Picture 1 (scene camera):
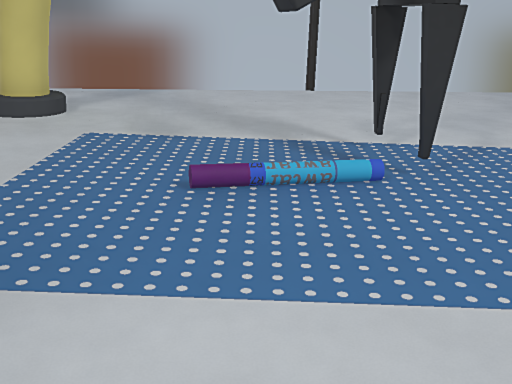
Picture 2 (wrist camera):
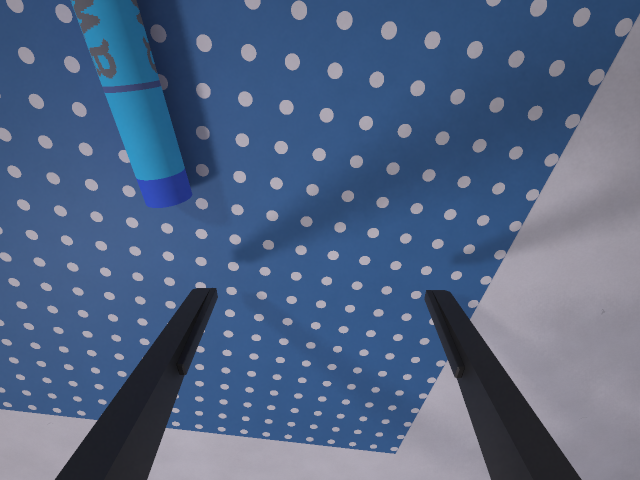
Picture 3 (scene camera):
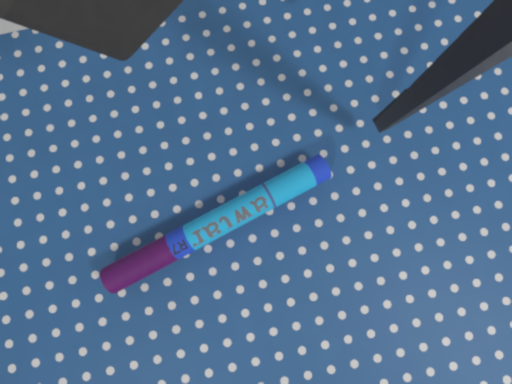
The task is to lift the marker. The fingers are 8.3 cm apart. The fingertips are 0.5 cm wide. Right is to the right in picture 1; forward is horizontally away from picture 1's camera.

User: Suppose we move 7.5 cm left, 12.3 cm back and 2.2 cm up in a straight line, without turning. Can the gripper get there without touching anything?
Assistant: Yes
